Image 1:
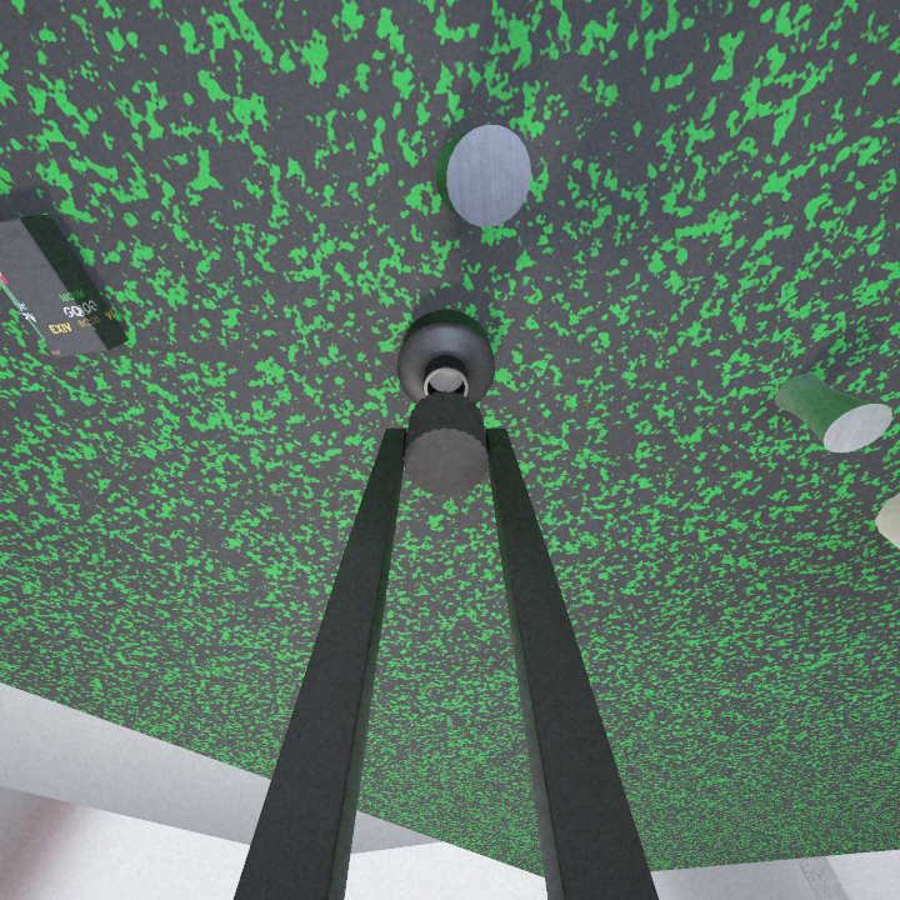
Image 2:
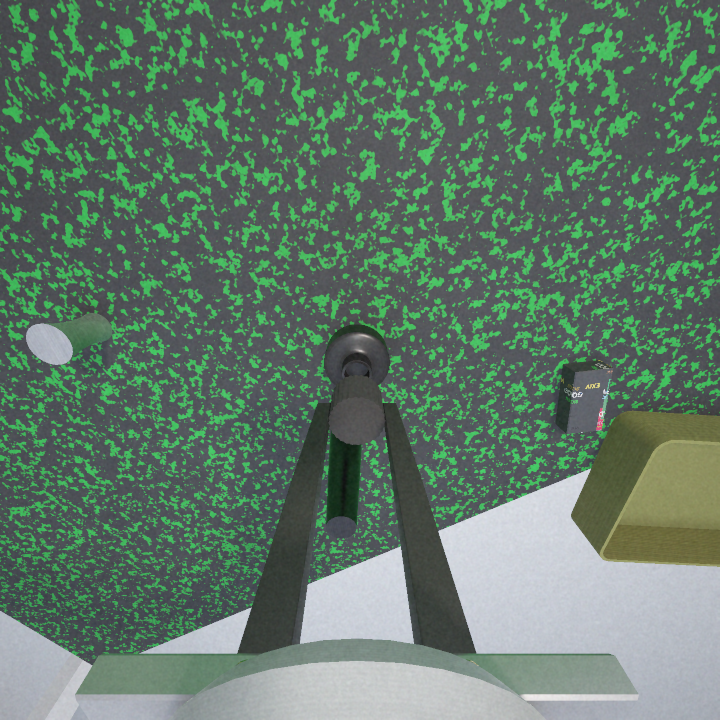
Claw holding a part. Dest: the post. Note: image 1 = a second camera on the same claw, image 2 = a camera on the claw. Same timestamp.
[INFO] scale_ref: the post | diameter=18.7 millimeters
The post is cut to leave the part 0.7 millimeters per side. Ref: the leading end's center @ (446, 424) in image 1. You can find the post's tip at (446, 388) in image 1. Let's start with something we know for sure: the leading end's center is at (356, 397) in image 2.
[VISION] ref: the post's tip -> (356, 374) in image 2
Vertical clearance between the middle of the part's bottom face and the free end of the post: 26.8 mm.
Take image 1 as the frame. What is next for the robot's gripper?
It's lined up and straight, so slide it straight on.
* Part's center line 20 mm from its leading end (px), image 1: (446, 459)
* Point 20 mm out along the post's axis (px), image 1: (446, 414)
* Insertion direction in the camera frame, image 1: [0.00, -0.58, 0.82]
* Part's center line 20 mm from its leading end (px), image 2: (356, 418)
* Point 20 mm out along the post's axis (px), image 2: (356, 390)
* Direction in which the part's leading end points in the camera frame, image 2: [0.00, -0.37, 0.93]
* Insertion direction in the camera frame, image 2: [0.00, -0.37, 0.93]
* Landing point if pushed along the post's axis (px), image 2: (356, 374)
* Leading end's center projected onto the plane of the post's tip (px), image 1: (446, 388)
